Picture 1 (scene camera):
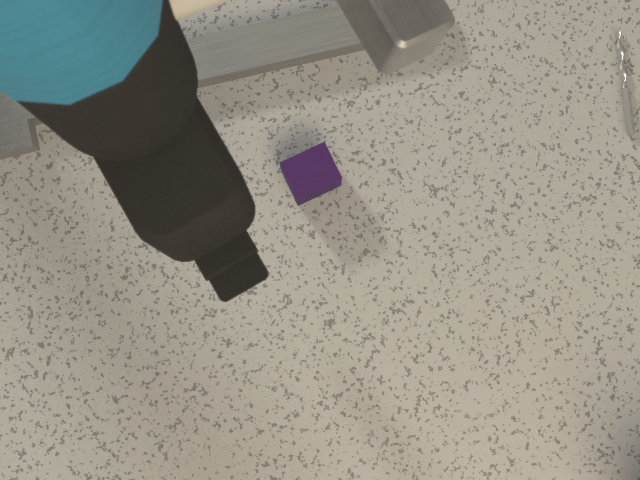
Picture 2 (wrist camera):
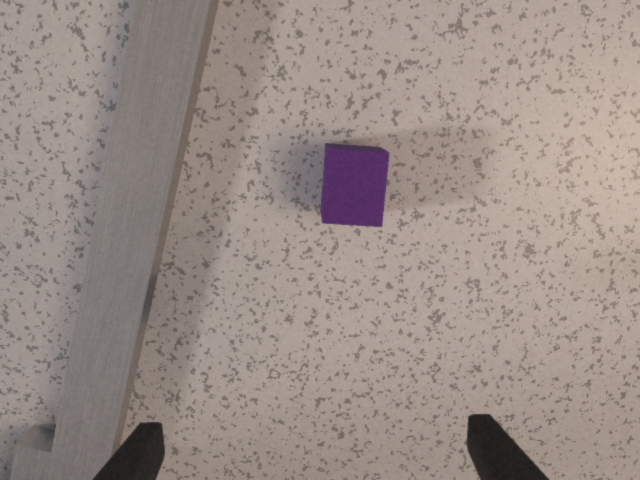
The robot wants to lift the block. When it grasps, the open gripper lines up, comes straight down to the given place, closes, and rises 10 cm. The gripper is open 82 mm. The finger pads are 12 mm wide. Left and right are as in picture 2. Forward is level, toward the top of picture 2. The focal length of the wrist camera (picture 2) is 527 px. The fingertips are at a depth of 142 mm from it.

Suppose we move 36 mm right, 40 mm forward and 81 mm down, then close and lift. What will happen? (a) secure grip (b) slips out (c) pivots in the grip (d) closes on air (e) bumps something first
b

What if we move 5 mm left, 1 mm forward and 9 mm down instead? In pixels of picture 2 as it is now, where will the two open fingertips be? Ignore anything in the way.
(153, 415) and (440, 408)

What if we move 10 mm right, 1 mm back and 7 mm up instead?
(194, 459) and (512, 451)

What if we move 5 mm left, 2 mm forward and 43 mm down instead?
(182, 356) and (417, 351)

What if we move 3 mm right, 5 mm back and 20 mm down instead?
(192, 412) and (457, 406)

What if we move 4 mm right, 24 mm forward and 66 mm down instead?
(217, 276) and (433, 271)

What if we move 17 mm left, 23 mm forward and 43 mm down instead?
(142, 300) and (385, 295)
